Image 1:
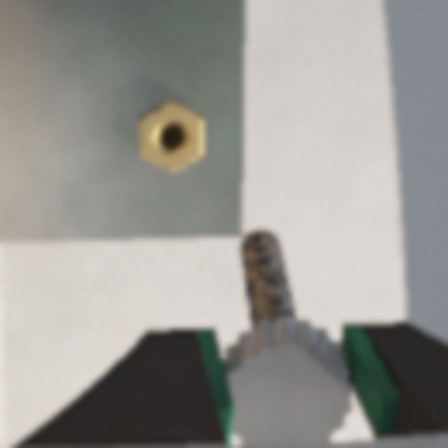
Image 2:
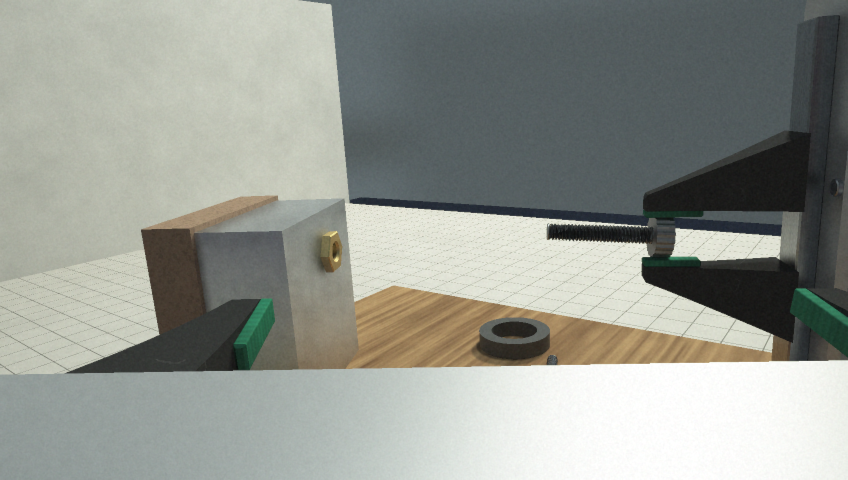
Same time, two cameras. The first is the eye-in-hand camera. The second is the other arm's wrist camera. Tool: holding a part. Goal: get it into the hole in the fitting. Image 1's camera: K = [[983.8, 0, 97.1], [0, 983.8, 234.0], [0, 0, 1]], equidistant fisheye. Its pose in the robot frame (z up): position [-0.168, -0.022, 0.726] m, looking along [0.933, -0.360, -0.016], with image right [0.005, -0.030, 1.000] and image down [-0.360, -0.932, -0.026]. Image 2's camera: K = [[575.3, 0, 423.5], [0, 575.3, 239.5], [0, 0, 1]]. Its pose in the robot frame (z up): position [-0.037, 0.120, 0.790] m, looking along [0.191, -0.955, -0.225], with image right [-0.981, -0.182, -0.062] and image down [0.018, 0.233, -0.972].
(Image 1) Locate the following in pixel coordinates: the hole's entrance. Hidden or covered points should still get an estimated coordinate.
[172, 138]

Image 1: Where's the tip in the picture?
[260, 246]

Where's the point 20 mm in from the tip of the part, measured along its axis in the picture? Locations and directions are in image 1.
[272, 314]

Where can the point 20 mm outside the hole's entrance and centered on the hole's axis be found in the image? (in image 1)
[178, 165]

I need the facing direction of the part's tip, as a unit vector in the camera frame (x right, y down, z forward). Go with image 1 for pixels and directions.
[0.07, -0.40, 0.91]

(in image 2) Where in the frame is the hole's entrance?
[336, 251]

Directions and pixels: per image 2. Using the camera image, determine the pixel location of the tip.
[547, 231]

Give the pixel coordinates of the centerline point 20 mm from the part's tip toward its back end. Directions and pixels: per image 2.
[608, 233]

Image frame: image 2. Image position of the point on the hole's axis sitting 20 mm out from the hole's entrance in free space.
[387, 250]

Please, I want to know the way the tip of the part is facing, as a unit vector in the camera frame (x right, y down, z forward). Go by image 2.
[-0.99, -0.04, 0.13]

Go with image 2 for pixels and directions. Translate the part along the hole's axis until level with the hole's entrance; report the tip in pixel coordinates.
[328, 236]

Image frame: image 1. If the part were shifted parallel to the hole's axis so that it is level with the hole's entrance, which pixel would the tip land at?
[205, 112]

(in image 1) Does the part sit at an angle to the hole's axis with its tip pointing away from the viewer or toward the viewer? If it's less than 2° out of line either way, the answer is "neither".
neither

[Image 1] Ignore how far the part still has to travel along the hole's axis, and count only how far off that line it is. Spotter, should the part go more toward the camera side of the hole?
No

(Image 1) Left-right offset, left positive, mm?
-8.6 mm

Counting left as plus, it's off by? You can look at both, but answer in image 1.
-8.6 mm

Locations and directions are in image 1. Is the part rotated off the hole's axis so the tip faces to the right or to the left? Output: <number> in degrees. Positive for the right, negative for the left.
5

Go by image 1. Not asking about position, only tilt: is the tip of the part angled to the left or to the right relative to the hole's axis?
Right
